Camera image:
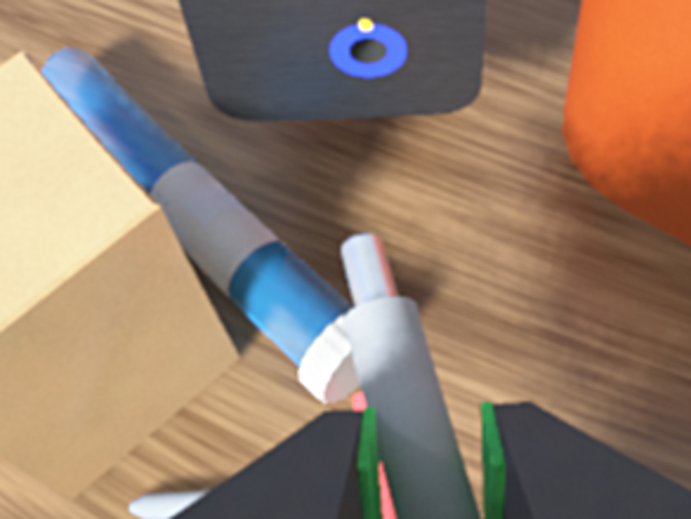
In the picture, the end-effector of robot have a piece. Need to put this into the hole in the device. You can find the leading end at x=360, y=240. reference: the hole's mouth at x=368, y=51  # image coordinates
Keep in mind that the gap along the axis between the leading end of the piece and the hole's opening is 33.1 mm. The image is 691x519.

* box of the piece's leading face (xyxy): [346, 232, 374, 248]
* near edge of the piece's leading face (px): x=360, y=233
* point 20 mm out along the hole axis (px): x=367, y=156
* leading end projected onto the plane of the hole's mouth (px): x=362, y=54

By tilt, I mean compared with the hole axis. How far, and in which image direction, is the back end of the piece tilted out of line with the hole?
13° to the right

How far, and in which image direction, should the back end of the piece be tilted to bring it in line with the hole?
13° to the left
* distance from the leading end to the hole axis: 1.3 mm
